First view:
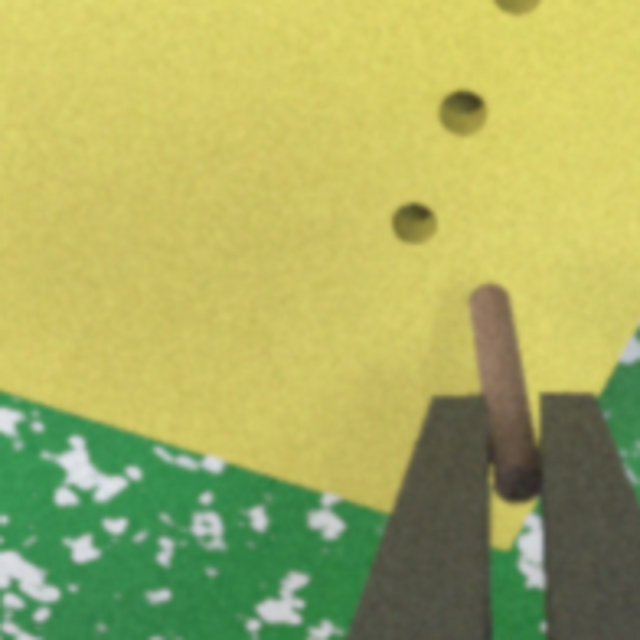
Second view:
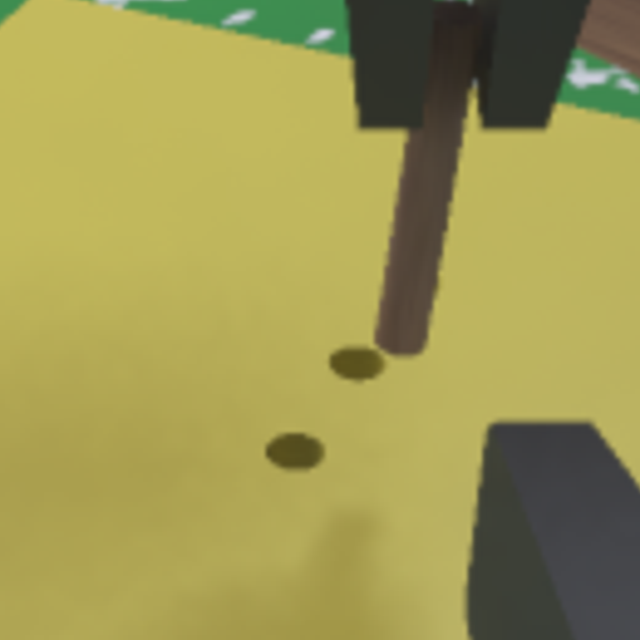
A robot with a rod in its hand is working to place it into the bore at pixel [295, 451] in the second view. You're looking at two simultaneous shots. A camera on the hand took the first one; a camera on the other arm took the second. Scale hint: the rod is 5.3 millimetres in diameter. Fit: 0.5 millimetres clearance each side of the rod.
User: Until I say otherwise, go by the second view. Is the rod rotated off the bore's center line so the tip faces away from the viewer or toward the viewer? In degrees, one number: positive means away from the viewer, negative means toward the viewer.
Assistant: -1.0
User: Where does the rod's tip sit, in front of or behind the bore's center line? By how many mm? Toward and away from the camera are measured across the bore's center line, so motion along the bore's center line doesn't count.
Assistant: In front, 2 mm
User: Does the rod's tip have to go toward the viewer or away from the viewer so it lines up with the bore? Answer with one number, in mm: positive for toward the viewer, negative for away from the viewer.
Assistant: -2
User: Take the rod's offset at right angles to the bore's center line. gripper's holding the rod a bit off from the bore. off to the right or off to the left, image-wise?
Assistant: to the right
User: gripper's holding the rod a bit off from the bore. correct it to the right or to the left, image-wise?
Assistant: to the left
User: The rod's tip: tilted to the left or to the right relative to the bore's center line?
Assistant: Left
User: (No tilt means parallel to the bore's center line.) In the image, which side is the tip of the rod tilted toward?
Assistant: Left
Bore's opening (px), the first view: [414, 224]
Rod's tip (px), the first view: [489, 301]
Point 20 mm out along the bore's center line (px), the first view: [407, 303]
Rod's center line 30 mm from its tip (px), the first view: [512, 445]
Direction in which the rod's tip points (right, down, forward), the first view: [-0.08, -0.59, 0.81]
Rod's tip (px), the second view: [400, 341]
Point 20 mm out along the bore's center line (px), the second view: [300, 296]
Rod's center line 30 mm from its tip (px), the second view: [444, 78]
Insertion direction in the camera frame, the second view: [0.05, 0.77, 0.64]
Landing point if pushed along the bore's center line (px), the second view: [391, 466]
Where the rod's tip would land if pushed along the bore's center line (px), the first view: [489, 237]
